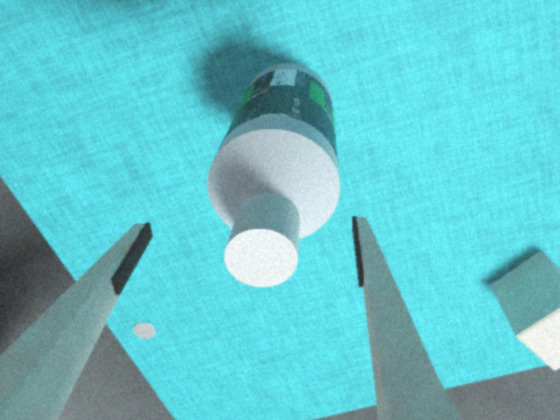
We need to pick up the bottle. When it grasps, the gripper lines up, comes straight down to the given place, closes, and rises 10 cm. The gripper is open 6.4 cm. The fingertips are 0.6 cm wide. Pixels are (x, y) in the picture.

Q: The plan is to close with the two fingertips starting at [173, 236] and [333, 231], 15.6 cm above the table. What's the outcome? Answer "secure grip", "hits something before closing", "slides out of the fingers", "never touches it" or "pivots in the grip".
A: secure grip
